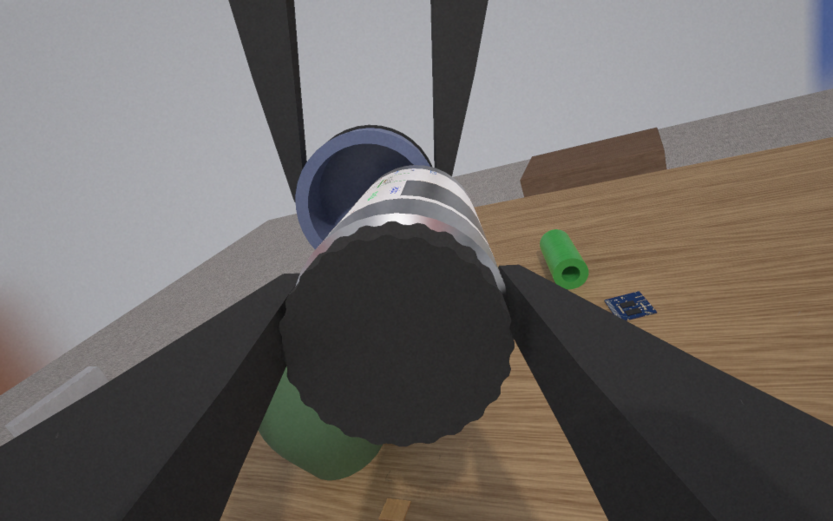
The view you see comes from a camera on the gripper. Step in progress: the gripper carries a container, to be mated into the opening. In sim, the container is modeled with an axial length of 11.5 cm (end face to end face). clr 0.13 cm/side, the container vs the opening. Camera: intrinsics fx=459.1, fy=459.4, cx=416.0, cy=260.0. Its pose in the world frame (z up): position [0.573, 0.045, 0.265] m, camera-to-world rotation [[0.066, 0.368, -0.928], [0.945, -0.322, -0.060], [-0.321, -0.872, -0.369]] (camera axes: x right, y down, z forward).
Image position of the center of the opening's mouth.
(368, 205)

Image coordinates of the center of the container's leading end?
(416, 223)

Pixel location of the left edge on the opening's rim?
(308, 206)

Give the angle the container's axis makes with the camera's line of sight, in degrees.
13

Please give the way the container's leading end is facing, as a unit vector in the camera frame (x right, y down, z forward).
[0.04, -0.31, 0.95]

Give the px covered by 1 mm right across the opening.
2.2

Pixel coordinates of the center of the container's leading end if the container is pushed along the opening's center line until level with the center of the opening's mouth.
(416, 220)

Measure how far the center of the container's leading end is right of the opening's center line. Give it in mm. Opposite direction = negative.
21.6

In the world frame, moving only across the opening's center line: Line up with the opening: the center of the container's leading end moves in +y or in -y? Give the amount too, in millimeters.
18.1 mm -y

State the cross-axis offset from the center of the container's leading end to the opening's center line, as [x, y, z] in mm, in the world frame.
[-1.0, -18.1, 13.8]

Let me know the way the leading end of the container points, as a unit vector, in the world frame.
[-0.99, 0.08, -0.10]

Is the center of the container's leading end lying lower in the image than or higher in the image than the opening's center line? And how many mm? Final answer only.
7.2 mm lower

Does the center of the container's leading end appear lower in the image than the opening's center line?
yes

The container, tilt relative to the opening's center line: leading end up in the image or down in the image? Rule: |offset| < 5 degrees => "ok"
ok

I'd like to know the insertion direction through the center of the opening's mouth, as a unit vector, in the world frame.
[-1.00, 0.00, -0.07]
